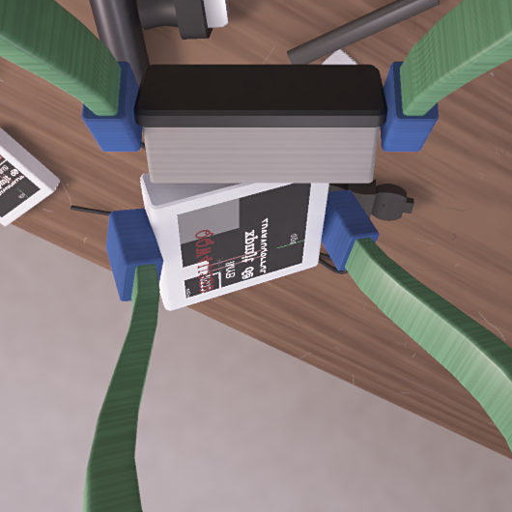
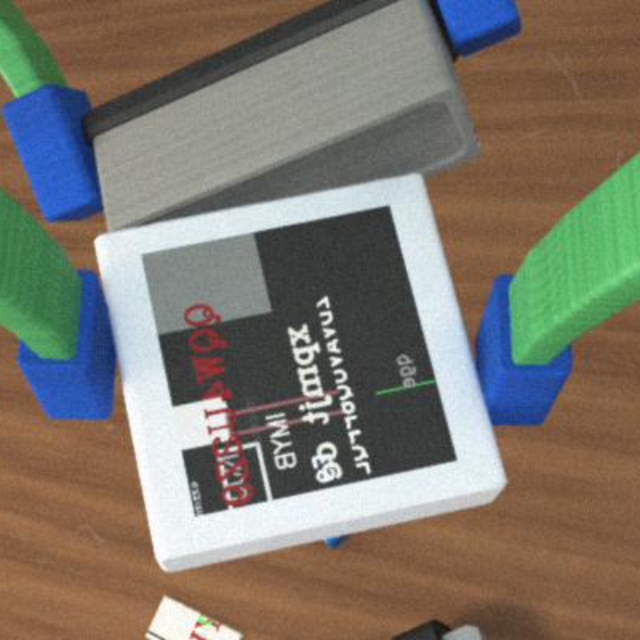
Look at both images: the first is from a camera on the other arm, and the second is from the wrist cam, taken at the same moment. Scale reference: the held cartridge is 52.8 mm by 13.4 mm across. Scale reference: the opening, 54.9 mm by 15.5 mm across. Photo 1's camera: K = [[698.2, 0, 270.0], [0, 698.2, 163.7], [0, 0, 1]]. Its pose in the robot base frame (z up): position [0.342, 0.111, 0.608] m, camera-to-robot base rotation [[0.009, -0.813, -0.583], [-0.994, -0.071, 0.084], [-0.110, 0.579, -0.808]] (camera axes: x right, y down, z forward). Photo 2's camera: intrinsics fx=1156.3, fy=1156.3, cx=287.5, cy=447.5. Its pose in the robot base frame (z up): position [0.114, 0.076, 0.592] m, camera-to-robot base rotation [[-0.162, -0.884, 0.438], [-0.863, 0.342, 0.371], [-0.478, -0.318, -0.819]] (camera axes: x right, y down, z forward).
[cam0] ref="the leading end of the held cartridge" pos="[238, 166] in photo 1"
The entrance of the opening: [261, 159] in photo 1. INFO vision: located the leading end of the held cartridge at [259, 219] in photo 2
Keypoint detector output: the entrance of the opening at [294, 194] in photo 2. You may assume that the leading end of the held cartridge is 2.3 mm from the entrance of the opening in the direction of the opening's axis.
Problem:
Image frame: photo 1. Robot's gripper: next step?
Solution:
Swing the held cartridge's rear end 8° nearer to the camera, pivoting on its leading end. Roll it 21° anticlockwise, as seen from its rear end. Shift the held cartridge 6.6 mm to the right. Then push it straight in.

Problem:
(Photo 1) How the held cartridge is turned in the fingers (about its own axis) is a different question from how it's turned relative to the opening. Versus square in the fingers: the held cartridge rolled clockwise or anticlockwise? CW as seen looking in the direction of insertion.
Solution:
clockwise

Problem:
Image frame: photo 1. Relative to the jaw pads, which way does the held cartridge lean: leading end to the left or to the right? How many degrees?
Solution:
14° left
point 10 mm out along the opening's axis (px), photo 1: [262, 186]
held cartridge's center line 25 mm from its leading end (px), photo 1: [238, 222]
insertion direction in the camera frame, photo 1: [0.00, -0.77, -0.64]
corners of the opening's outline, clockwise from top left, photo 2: [122, 234], [444, 100], [468, 153], [166, 274]
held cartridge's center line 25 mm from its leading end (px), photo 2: [293, 363]
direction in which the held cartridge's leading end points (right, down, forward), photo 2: [-0.22, -0.94, 0.25]
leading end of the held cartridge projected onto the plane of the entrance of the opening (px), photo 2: [257, 207]
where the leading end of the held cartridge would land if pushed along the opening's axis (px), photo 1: [237, 160]

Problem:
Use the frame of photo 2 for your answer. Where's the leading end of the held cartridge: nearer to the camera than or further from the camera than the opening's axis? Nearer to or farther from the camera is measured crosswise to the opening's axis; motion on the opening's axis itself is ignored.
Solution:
further

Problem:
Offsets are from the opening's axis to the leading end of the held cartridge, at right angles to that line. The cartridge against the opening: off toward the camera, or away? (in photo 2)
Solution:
away
